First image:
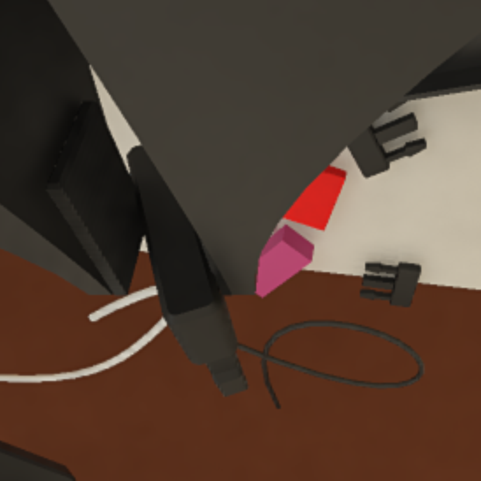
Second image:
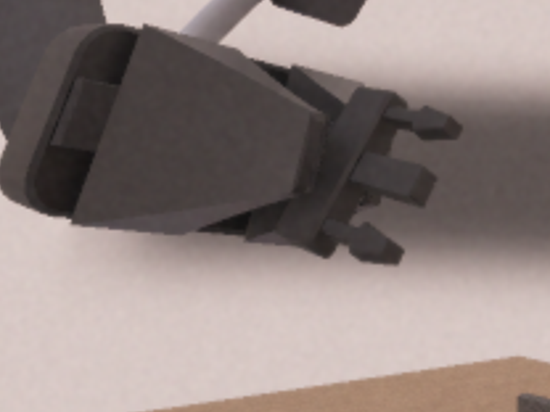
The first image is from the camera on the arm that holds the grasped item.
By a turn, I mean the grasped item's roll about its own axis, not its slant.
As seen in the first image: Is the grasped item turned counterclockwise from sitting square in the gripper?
yes
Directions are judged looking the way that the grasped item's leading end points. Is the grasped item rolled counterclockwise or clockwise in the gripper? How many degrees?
counterclockwise, 20.0°
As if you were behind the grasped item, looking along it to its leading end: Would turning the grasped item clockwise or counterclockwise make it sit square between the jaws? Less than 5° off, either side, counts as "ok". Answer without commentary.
clockwise
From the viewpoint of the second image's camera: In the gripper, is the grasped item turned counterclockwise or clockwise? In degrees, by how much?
clockwise, 20.0°
